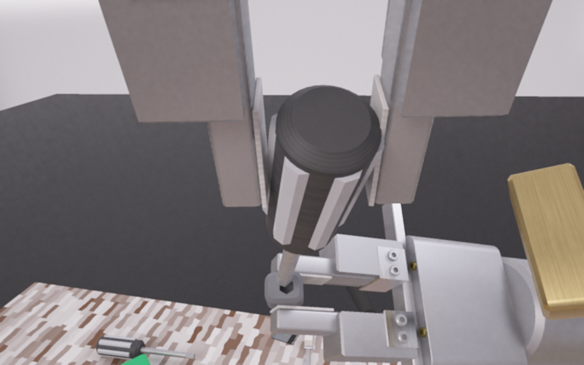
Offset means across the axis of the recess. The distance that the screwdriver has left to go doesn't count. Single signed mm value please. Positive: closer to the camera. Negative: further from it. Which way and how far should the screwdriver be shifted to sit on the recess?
1.5
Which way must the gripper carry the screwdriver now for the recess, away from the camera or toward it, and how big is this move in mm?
Toward the camera, 1.5 mm.
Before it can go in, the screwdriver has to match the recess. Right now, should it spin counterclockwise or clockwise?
clockwise
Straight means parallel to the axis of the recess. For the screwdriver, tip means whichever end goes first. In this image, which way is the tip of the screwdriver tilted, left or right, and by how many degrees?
Left, 7 degrees
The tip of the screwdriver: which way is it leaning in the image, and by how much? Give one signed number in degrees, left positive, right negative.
7°
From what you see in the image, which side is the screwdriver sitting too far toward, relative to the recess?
The left
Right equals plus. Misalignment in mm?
-0.9 mm
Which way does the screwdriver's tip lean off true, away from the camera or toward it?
Away
